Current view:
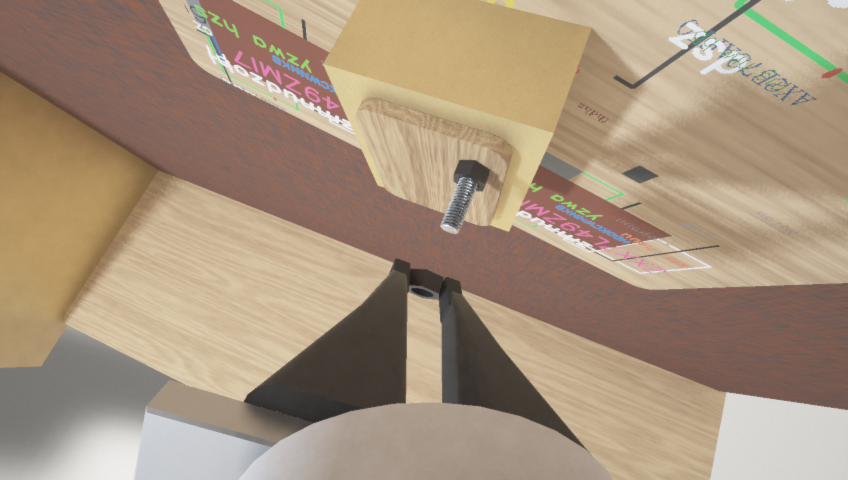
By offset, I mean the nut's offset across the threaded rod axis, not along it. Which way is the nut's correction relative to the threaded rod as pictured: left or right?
Right
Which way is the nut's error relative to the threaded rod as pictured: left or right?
Left
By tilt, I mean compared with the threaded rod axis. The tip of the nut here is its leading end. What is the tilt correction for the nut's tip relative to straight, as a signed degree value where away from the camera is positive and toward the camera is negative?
-10°
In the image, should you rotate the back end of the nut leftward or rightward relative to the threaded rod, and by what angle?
Leftward, 6°
